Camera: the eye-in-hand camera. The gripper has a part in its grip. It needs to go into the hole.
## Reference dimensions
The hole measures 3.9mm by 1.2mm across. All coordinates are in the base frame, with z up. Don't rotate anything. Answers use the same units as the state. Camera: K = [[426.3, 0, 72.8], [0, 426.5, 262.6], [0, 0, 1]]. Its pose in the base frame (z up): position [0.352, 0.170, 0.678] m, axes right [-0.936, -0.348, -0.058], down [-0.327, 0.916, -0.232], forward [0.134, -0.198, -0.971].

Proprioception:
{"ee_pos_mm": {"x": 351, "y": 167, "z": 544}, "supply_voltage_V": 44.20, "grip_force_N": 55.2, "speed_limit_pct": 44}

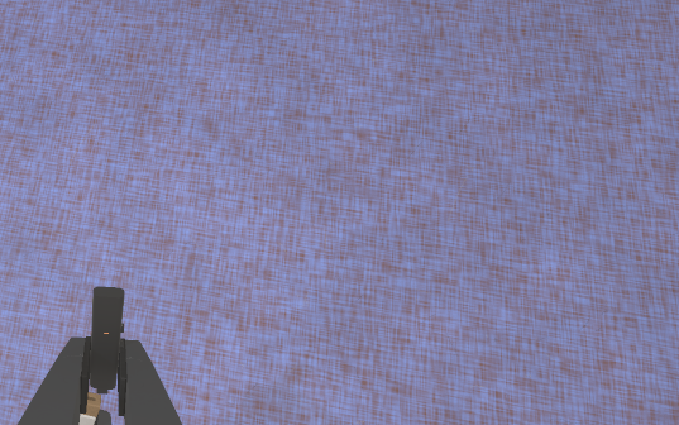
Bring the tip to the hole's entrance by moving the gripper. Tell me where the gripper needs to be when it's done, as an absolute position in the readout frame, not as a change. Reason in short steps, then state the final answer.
Now at {"x": 351, "y": 167, "z": 544}
Move by {"x": 3, "y": 3, "z": -2}
x: 351 + 3 = 354
y: 167 + 3 = 170
z: 544 - 2 = 542
Final answer: {"x": 354, "y": 170, "z": 542}
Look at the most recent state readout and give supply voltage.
44.20 V
